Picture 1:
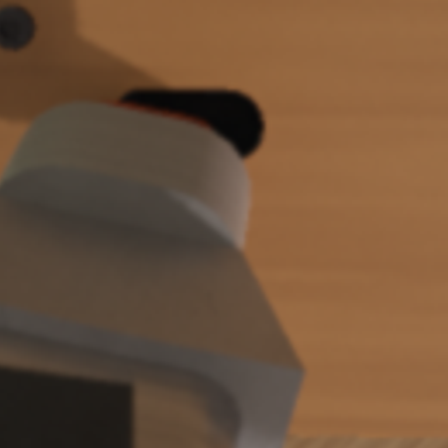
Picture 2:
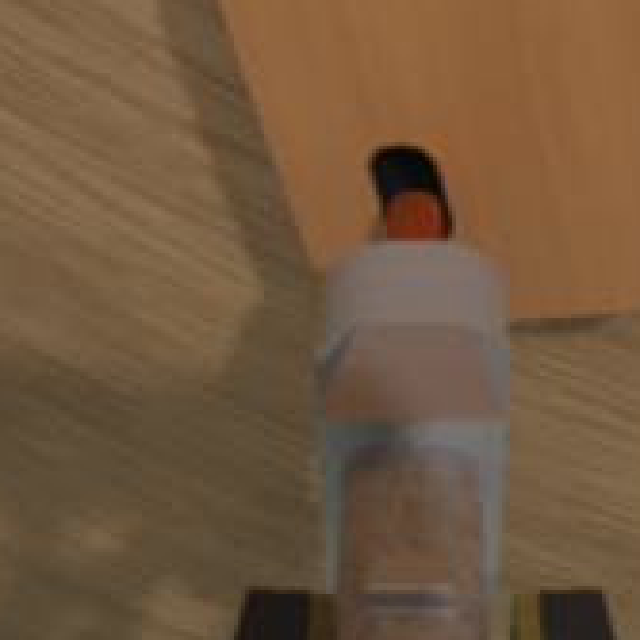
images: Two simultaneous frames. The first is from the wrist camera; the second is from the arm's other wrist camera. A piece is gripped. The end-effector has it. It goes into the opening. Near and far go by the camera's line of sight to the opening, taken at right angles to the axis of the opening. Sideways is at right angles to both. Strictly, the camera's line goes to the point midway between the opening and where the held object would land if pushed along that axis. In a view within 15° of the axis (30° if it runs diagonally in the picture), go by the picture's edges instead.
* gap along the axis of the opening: 3.5 mm
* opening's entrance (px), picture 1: x=187, y=125

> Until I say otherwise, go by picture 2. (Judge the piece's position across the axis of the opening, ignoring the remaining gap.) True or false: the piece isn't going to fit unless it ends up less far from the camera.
True

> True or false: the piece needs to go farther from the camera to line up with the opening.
False
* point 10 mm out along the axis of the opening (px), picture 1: x=175, y=153
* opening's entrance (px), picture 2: x=411, y=196
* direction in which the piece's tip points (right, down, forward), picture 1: [0.10, -0.38, 0.92]

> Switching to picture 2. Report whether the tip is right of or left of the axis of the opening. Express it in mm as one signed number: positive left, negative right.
-1.5

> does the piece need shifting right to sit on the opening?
no
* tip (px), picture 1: x=150, y=134
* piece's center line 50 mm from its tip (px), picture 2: x=411, y=526
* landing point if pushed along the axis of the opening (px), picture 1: x=155, y=124
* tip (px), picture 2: x=414, y=234

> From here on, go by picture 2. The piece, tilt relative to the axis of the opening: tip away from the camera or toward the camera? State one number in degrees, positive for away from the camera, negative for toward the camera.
3

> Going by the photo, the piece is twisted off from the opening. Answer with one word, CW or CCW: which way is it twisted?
CW

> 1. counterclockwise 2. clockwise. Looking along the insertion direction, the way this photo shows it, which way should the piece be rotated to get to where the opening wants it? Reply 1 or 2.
1

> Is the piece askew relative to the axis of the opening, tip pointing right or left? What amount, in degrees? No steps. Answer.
left, 8°

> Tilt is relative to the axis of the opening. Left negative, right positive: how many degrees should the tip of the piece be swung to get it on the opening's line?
8°
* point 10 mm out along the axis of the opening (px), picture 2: x=400, y=245
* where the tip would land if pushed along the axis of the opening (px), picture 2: x=418, y=217

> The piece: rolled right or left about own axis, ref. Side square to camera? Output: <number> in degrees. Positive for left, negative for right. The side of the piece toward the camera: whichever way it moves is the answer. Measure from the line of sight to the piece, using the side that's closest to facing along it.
1
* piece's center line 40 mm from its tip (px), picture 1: x=84, y=334
